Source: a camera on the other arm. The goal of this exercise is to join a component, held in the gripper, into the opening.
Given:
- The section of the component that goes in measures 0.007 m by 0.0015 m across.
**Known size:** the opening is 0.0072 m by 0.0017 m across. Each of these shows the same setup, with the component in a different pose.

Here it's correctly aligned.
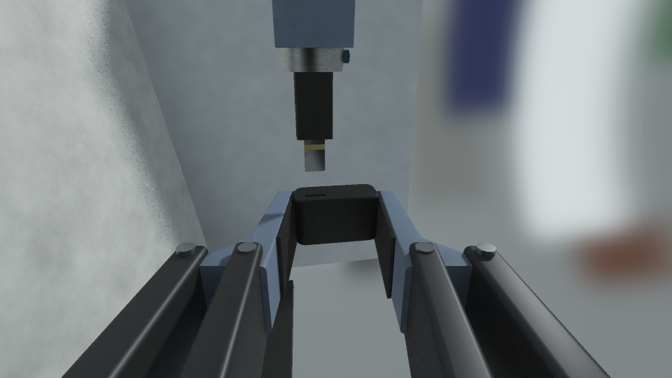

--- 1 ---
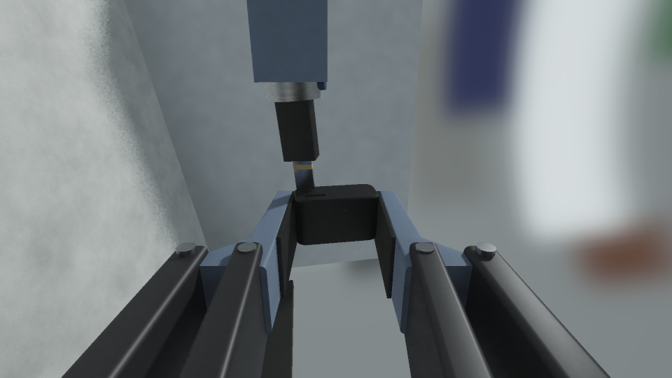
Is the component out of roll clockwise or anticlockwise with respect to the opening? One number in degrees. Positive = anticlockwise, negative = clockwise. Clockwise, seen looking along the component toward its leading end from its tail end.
-19

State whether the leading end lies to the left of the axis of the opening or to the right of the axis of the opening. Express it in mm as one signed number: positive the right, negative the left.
-3

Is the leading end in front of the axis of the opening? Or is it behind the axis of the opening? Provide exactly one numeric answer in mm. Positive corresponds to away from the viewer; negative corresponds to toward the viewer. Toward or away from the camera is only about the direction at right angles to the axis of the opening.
6

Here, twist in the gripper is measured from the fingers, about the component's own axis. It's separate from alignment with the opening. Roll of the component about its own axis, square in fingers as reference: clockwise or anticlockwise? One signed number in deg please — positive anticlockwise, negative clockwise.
-19
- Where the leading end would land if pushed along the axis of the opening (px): [305, 189]
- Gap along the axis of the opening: 0 mm

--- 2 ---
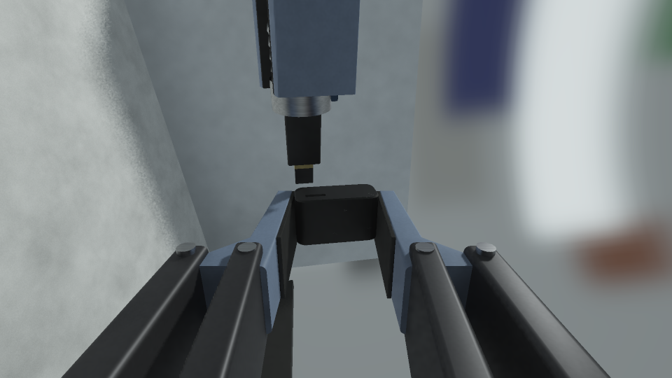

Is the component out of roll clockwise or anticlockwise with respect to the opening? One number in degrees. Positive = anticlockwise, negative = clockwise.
0

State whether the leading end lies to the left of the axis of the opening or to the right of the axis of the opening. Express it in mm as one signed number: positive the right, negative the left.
-4

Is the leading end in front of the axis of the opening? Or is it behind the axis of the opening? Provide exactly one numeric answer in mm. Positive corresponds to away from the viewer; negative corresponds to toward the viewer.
12

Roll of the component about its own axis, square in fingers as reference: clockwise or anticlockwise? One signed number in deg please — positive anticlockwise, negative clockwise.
-13
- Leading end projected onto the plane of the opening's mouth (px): [304, 183]
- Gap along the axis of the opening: 0 mm
